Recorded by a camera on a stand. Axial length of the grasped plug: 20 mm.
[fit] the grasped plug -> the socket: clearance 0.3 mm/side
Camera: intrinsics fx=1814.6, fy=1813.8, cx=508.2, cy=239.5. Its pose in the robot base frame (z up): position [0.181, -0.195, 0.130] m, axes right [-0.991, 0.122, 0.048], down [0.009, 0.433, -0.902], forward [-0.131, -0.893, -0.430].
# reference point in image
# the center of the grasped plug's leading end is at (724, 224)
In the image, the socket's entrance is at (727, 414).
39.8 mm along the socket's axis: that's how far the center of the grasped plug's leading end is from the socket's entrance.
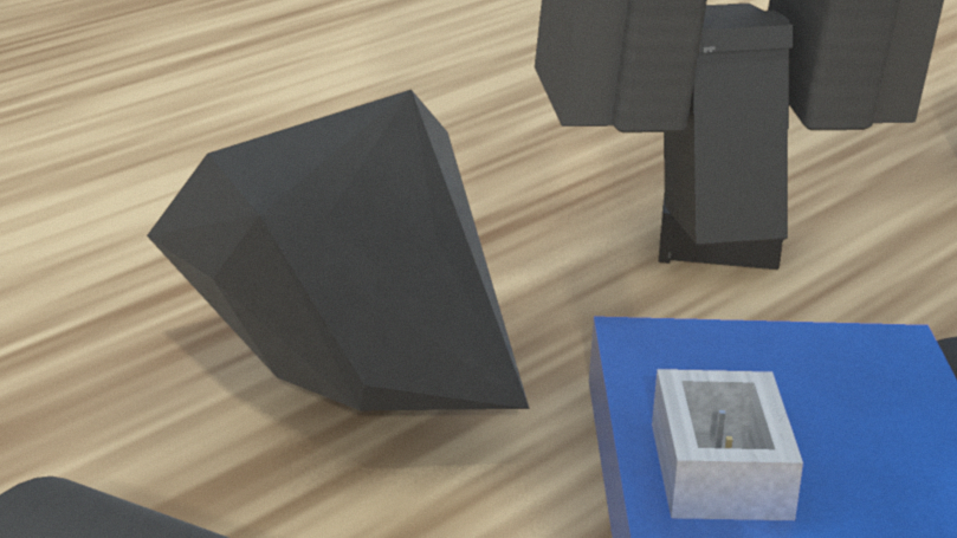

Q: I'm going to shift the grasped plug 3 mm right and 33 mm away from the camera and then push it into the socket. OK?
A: Not yet. Tilt the grasped plug's back end 6.7 degrees right and 10.1 degrees towards the camera, pivoting on its leading end. Roll it 3.9 degrees clockwise, as seen from its back end. Then make that move, and slide it straight in.
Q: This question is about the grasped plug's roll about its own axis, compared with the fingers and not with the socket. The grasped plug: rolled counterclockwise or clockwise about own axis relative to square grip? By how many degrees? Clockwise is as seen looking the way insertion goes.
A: clockwise, 6.4 degrees
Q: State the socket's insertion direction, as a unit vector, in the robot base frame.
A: [0.00, 0.00, -1.00]
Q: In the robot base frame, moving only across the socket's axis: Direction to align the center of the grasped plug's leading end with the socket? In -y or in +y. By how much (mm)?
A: -y, 31 mm
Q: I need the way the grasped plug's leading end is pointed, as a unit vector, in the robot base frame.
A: [-0.06, 0.20, -0.98]
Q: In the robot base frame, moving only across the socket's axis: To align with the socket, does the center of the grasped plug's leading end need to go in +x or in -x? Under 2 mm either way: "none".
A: -x
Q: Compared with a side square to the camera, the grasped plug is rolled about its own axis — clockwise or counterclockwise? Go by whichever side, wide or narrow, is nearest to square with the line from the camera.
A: counterclockwise
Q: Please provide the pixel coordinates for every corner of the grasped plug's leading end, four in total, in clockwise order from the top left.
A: (664, 209), (749, 203), (788, 241), (696, 247)
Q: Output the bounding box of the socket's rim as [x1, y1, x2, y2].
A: [681, 380, 775, 449]
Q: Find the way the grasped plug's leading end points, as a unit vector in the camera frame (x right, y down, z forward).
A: [0.04, 0.97, 0.25]
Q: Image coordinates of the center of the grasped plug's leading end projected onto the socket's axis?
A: (763, 104)
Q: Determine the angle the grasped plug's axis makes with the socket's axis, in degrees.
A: 12.1 degrees
